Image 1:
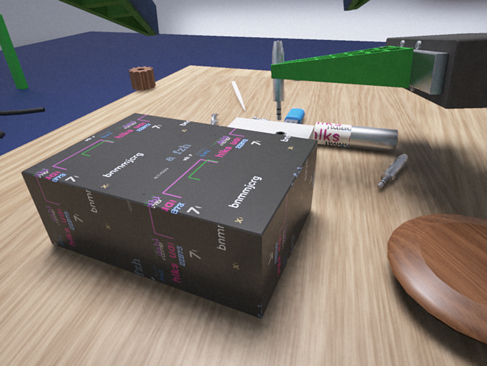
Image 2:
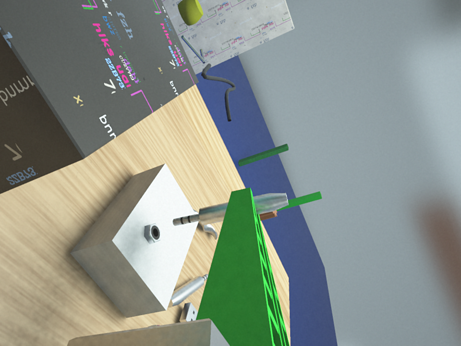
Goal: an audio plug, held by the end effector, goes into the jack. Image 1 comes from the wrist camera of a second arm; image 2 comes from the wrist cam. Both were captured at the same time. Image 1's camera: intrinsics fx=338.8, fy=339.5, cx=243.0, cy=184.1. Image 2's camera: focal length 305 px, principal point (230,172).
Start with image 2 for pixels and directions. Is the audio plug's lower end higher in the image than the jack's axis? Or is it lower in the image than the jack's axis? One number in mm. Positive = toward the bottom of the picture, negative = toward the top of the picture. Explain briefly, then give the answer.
Tip at (173,222), jack at (155,232)
Gap along the axis ≈ 11.0 mm
Pushed straight in, it lands at (154,228)
Its miss has a component of 4.5 px toward the top of the picture
Scale that way ≈ 2.13 px/mm
Offset = 4.5 / 2.13 = 2.1 mm
So: -2.1
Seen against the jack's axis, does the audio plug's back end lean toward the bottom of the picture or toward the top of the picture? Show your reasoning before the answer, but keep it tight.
Tip at (173,222)
50 mm back along its center line: (280,200)
If it were straight, that would be at (276,192)
The difference has a component of 9.2 px toward the bottom of the picture
At about 2.39 px/mm, that's 9.2 / 2.39 = 3.8 mm
Its back end leans asin(3.8 / 50) = 4° that way, so its tip points toward the top of the picture
So: down
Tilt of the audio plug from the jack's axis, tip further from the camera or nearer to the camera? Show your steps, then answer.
Tip at (173,222)
50 mm back along its center line: (280,200)
If it were straight, that would be at (276,192)
The difference has a component of 3.3 px further from the camera
At about 0.46 px/mm, that's 3.3 / 0.46 = 7.2 mm
Its back end leans asin(7.2 / 50) = 8° that way, so its tip points nearer to the camera
So: nearer
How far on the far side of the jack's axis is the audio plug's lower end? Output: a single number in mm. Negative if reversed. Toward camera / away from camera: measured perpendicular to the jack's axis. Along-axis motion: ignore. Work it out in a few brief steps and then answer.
Image 2: tip at (173,222), jack at (155,232)
Image 1: tip at (279,120), jack at (280,133)
Let g be the gap along the axis, d the offset away from image 2's camera, and s the offset downward in image 2
s ≈ -2.1 mm
In image 2 it looks 8.8 mm out along the axis: 0.82 g + 0.57 d = 8.8
In image 1 it looks -1.3 mm across the axis (right is positive): -0.7 d + 0.71 s = -1.3
Solving: g = 10.9 mm, d = -0.3 mm
So: -0.3
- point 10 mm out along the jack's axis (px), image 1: (280,120)
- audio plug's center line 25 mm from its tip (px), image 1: (278,84)
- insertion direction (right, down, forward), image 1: [0.03, 0.85, 0.53]
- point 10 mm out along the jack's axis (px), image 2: (173,227)
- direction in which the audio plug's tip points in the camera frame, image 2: [-0.96, 0.22, 0.18]
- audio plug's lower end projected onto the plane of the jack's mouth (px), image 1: (278,134)
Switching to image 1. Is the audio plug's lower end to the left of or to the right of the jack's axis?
left
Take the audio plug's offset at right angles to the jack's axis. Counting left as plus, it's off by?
1.3 mm
